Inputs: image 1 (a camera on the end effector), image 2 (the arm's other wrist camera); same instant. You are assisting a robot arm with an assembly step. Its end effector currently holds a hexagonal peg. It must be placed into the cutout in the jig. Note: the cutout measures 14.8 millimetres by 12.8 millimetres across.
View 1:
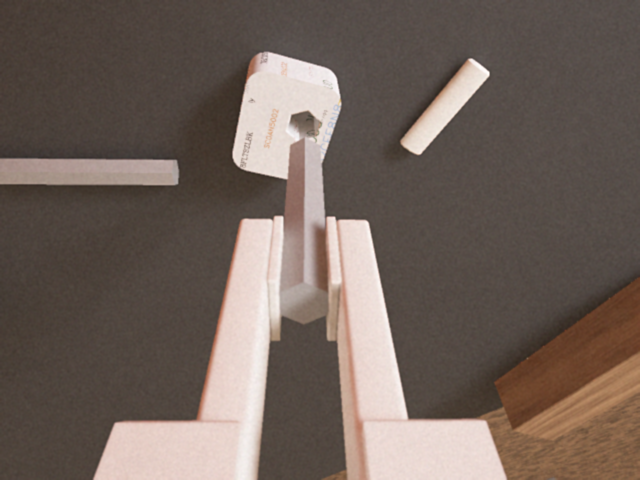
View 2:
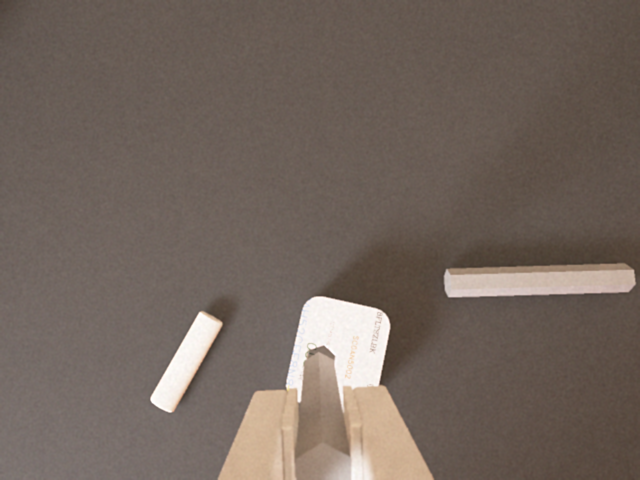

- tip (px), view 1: (305, 153)
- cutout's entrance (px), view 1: (303, 126)
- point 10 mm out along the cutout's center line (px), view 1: (303, 137)
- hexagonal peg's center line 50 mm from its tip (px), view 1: (304, 222)
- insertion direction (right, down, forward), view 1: [-0.05, -0.66, 0.75]
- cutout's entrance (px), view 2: (320, 361)
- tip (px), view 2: (319, 369)
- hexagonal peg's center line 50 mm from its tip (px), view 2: (321, 413)
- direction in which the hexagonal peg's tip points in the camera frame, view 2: [-0.01, 0.02, 1.00]
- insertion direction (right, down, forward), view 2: [0.02, 0.13, 0.99]
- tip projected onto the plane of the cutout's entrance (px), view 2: (320, 361)
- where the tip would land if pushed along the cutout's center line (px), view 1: (303, 125)
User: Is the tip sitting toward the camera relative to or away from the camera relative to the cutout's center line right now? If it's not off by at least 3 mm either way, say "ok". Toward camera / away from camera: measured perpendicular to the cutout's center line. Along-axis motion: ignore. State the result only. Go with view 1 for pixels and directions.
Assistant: ok
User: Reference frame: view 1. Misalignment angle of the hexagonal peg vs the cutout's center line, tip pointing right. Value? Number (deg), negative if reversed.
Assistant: 1
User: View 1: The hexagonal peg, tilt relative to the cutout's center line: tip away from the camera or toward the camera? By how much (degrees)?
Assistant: away, 6°
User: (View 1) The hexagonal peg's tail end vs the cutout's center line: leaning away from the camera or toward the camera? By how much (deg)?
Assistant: toward, 6°
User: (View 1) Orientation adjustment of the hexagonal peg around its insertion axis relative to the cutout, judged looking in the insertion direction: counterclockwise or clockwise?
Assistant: clockwise
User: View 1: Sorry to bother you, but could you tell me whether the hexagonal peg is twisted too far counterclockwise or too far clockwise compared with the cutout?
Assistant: Counterclockwise
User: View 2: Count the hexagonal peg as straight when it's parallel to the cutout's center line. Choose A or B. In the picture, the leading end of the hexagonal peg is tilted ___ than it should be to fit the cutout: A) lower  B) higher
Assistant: B
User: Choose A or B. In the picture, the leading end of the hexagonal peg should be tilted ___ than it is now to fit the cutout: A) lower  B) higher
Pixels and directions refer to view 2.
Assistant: A
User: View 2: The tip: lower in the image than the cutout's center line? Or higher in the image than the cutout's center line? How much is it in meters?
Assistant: lower, 0.0002 m
